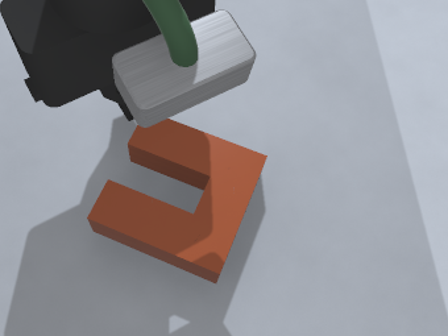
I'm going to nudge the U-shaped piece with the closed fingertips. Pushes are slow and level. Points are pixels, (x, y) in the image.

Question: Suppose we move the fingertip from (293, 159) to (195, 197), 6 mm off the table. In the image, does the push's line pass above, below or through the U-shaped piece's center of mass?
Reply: Through it

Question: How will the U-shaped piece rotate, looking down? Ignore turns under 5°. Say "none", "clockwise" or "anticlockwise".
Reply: none
